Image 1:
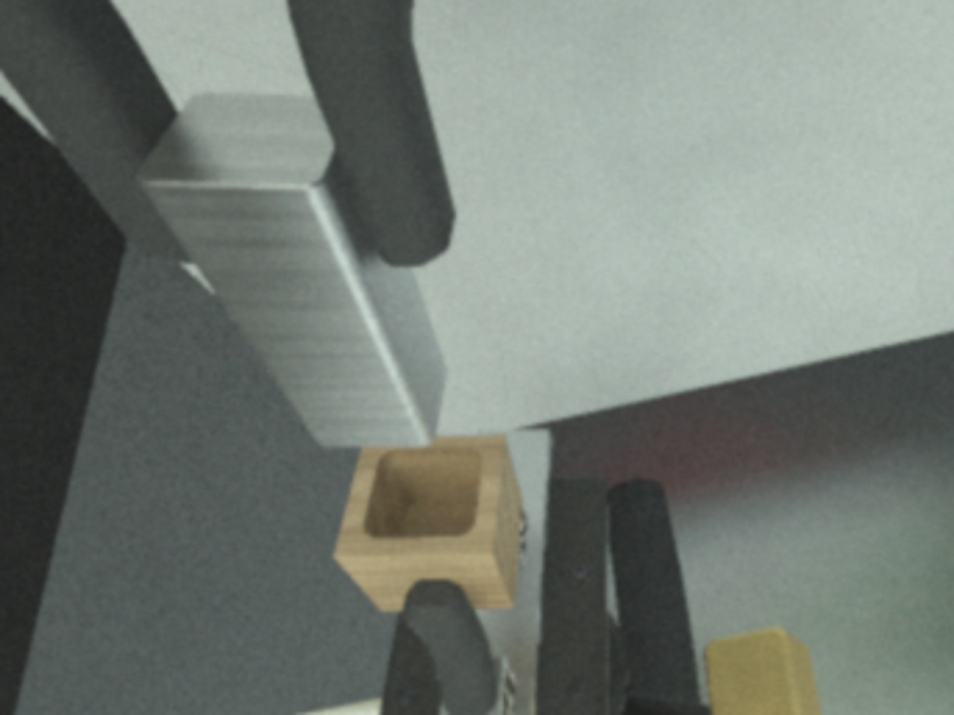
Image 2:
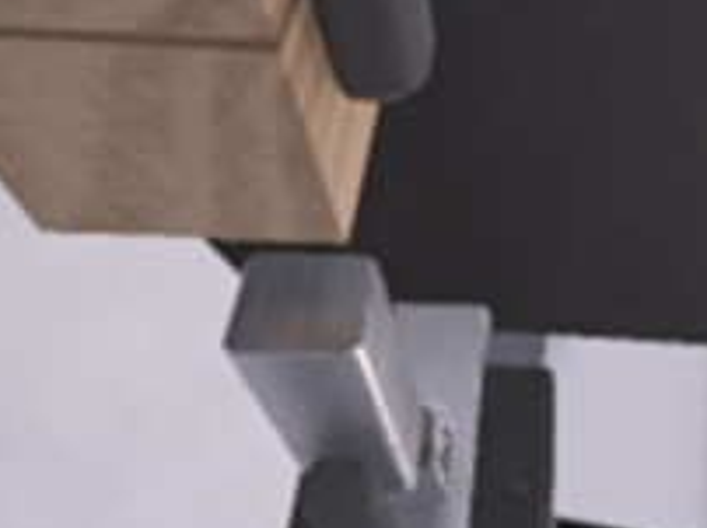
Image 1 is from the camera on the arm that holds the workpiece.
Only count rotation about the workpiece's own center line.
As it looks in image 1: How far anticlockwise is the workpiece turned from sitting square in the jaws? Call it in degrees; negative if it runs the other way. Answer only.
0

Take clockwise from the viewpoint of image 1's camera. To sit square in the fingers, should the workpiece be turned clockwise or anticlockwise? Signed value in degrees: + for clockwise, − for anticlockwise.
0
